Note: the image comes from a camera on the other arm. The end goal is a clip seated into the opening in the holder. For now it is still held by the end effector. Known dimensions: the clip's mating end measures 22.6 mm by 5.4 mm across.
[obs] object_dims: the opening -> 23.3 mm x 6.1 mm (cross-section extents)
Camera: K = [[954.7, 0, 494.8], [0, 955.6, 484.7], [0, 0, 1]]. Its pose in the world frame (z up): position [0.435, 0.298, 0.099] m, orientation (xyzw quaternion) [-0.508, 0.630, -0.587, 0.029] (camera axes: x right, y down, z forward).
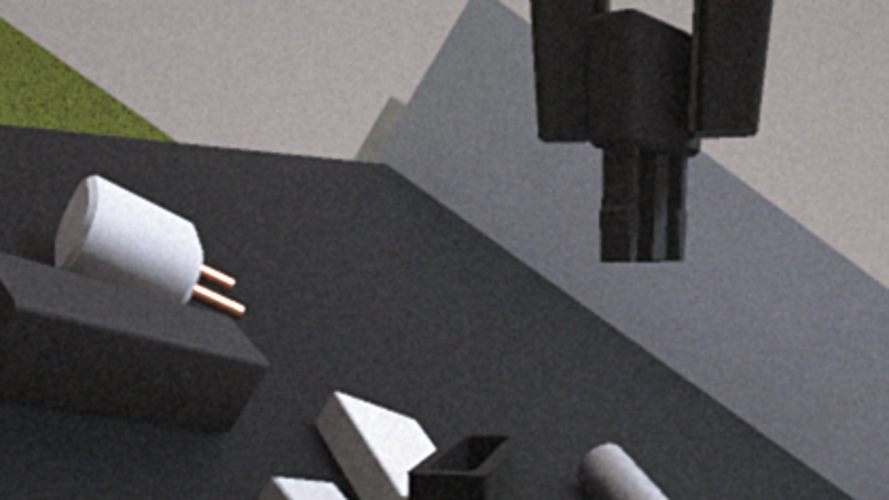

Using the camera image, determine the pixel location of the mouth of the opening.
x=471, y=451
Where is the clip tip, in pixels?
x=644, y=262
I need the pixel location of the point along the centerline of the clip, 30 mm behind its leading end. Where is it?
x=649, y=64
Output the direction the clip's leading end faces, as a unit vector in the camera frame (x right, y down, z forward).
[0.01, 0.97, 0.23]
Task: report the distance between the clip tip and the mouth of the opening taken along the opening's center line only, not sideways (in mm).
24 mm
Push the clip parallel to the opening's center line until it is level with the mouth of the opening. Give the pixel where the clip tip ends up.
x=640, y=406
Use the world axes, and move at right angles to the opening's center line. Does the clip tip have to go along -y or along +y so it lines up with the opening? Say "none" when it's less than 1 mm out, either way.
+y
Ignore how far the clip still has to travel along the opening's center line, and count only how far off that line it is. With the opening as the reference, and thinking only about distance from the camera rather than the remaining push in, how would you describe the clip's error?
Further from the camera than the target
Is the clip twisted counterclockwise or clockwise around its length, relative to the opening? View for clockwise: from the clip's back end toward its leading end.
clockwise
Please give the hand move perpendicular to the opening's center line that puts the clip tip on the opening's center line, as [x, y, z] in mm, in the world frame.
[-14.7, 42.2, -11.2]
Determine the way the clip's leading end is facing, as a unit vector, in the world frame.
[-0.45, -0.37, -0.81]
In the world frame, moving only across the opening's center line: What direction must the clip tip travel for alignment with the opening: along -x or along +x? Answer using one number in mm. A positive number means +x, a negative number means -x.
-15
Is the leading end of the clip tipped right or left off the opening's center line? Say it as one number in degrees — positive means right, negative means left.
0
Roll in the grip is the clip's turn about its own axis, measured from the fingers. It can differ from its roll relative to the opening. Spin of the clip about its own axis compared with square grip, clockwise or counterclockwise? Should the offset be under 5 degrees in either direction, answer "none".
clockwise
